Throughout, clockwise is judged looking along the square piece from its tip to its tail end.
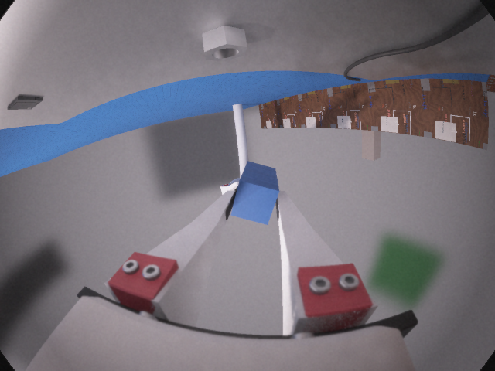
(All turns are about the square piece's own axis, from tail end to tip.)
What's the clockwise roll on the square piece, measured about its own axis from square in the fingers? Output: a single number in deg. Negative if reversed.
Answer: -16
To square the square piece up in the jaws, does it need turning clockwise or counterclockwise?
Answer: Clockwise
